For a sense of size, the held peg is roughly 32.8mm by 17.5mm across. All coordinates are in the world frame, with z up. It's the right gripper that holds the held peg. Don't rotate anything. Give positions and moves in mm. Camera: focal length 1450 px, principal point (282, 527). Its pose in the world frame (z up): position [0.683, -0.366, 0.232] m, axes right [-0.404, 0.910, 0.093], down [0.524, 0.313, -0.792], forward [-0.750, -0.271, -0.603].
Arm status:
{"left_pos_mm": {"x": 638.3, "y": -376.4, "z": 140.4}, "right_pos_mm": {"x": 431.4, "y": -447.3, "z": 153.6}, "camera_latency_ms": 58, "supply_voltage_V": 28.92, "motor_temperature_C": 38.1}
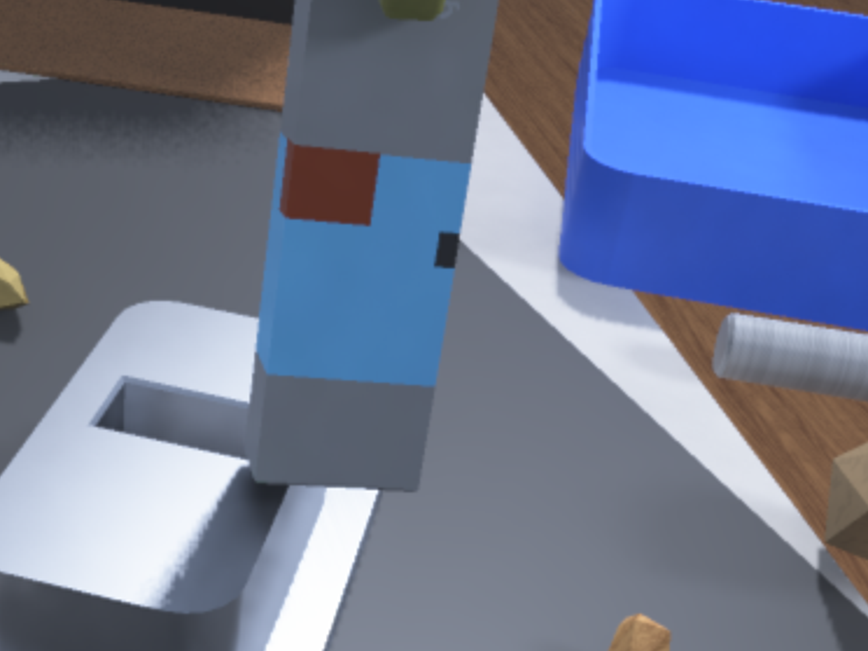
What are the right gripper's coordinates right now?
{"x": 431.4, "y": -447.3, "z": 153.6}
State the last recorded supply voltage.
28.92 V
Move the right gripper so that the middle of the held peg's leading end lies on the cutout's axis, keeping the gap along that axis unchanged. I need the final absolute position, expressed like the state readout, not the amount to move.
{"x": 424.0, "y": -482.8, "z": 153.6}
